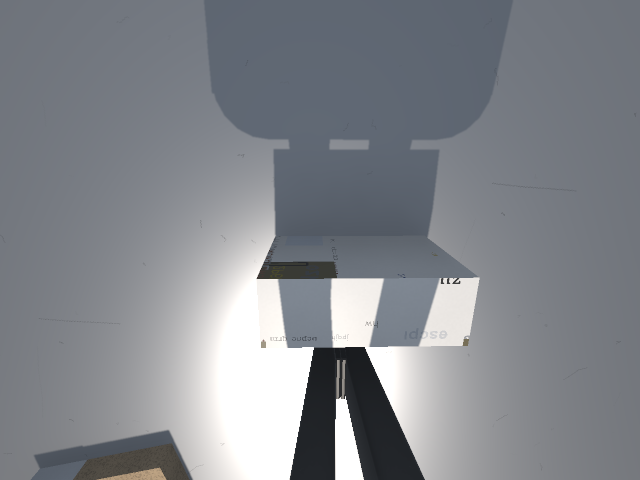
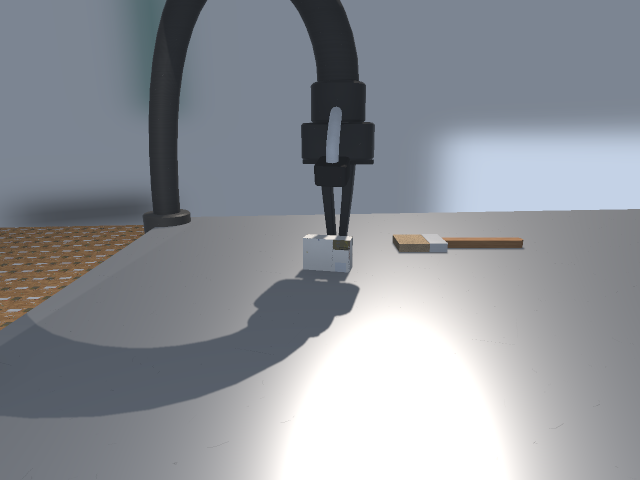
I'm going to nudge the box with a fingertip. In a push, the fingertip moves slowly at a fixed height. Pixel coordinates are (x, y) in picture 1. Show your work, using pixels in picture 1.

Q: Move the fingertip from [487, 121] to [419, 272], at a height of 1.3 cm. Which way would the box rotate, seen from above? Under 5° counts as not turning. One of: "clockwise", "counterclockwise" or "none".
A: Center of mass: [356, 282]
Looking along the push, its line passes 2.3 cm left of the center of mass.
Pushing on the left turns it clockwise.
Answer: clockwise
